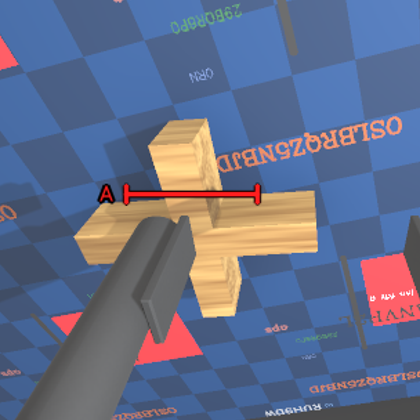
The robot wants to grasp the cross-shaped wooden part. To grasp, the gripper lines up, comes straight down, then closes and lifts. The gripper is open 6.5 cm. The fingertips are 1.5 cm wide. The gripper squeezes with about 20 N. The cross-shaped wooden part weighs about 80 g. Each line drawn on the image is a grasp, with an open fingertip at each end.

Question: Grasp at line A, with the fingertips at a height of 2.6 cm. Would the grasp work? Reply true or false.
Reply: true
